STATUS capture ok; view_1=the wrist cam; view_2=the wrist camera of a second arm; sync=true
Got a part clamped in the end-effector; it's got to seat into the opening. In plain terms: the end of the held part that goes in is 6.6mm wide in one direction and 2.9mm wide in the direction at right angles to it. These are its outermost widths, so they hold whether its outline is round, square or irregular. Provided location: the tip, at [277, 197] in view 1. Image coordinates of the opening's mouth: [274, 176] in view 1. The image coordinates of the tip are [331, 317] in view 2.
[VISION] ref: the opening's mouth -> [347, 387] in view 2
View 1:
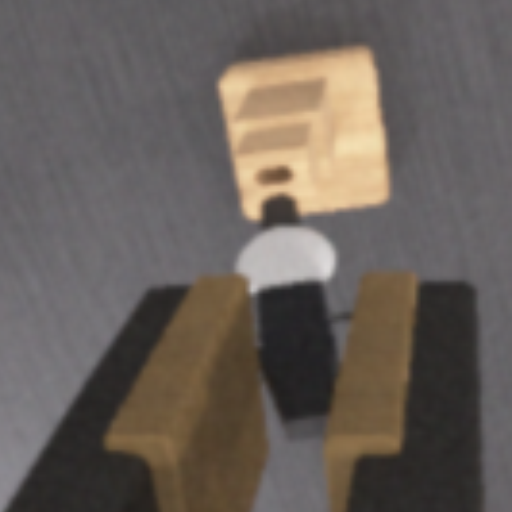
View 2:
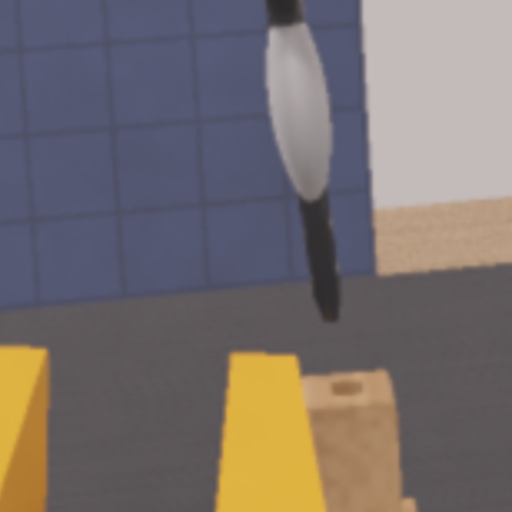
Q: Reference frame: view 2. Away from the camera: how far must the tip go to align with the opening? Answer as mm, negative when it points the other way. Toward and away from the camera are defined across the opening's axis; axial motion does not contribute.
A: 1.1

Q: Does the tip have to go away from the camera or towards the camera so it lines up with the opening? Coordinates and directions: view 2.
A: Away

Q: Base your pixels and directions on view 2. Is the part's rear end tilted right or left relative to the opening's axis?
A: Left

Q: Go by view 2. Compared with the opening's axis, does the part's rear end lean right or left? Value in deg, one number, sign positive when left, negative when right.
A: 4.8

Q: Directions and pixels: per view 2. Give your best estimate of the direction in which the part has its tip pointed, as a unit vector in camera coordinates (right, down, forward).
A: [0.13, 0.96, 0.23]

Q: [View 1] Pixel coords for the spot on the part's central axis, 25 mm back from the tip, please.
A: [286, 269]

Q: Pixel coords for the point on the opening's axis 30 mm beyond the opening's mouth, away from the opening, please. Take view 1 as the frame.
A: [255, 245]

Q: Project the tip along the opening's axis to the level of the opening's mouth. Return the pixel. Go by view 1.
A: [281, 181]

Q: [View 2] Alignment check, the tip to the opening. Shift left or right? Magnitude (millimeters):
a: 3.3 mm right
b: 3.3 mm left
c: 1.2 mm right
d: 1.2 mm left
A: c

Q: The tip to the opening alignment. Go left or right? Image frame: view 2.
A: Right

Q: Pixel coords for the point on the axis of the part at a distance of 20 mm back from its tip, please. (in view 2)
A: [303, 131]

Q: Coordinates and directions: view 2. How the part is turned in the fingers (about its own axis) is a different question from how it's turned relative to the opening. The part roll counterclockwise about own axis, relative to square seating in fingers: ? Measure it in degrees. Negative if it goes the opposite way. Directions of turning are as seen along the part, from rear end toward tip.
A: 2.6

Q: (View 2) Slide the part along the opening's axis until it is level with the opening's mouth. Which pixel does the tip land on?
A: [335, 390]

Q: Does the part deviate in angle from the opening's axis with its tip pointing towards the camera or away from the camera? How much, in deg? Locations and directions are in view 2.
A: 7.6° away

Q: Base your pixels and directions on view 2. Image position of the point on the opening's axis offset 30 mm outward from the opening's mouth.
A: [330, 99]

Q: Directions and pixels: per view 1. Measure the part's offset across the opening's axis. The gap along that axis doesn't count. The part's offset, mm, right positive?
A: 1.5 mm
